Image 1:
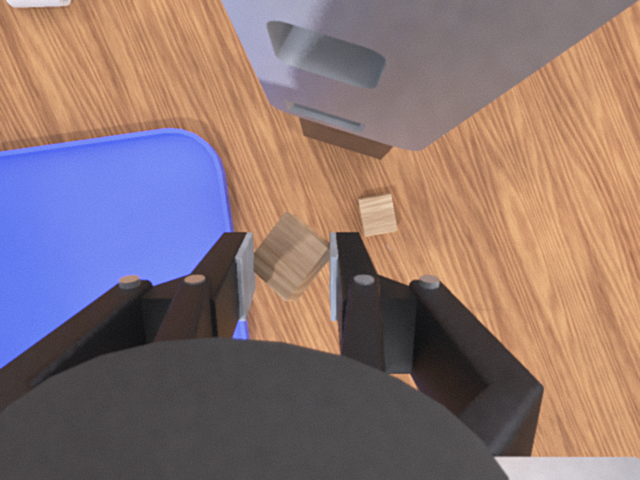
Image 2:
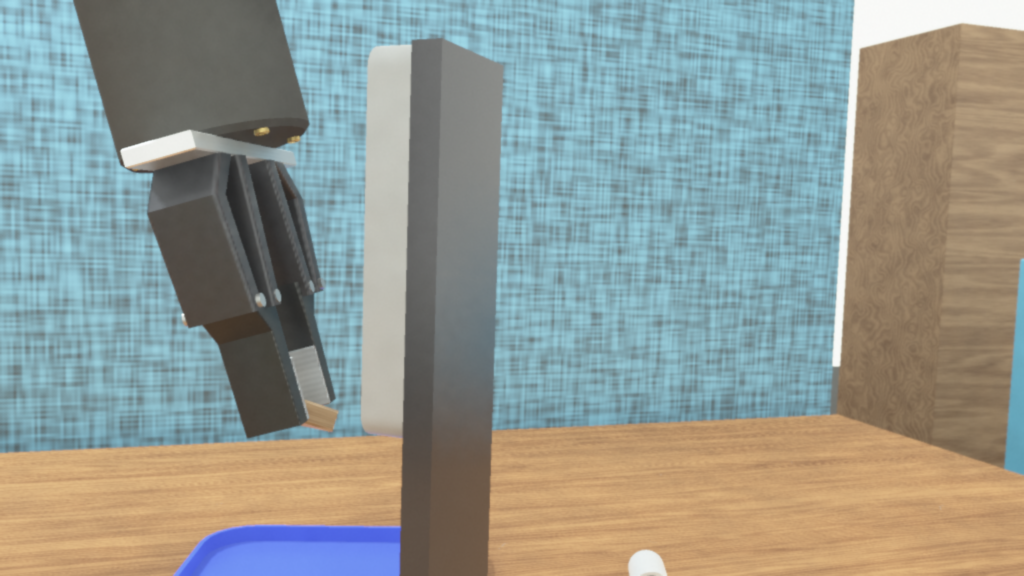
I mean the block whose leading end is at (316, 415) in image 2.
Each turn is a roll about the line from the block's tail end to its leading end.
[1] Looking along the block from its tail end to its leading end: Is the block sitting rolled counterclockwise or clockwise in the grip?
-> counterclockwise

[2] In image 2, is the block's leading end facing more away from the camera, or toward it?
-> toward

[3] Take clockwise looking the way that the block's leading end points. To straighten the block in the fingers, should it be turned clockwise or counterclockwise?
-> clockwise
